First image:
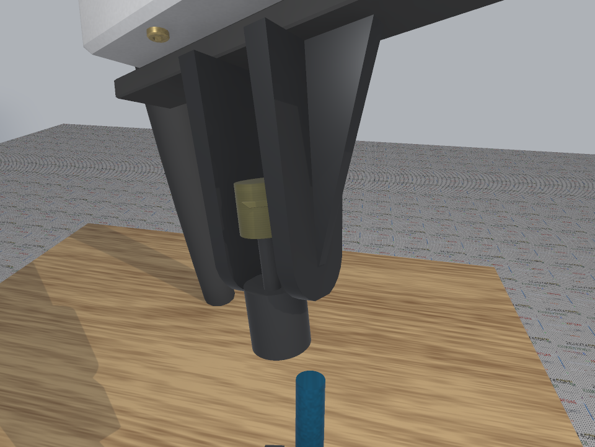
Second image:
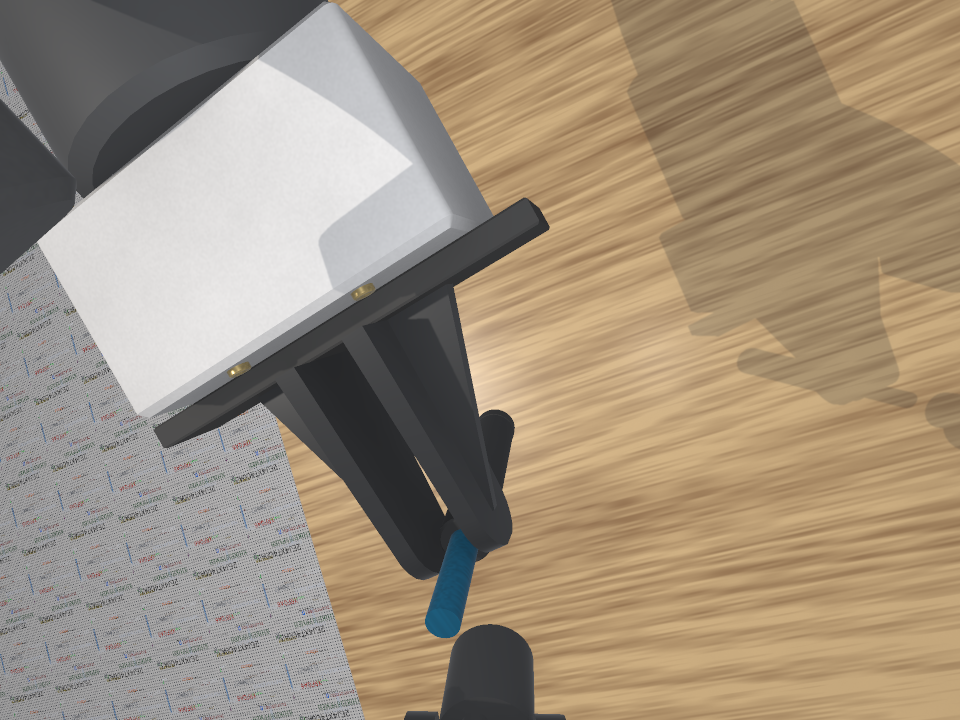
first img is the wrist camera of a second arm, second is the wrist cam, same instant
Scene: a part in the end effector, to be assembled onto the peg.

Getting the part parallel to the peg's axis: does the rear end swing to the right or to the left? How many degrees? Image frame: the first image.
6° right
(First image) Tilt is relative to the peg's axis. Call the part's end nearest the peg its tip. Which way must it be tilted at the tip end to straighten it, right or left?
left
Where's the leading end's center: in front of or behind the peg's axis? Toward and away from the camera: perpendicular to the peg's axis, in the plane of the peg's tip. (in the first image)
behind
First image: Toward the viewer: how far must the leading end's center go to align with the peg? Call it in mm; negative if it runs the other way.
8
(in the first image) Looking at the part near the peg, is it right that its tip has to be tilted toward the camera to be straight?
Yes
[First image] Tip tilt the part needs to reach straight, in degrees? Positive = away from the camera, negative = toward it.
-3°
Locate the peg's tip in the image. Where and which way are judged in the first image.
(310, 379)
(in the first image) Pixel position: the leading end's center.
(281, 343)
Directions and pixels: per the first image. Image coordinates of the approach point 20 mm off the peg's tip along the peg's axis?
(311, 301)
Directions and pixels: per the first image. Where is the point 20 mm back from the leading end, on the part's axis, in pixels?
(273, 271)
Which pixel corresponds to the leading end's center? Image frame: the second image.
(491, 659)
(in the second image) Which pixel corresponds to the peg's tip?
(442, 623)
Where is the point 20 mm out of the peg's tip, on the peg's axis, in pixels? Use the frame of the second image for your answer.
(418, 714)
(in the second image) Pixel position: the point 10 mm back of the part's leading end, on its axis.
(488, 702)
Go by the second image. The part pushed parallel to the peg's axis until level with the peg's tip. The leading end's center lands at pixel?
(495, 638)
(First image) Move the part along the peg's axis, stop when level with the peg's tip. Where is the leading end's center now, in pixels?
(281, 361)
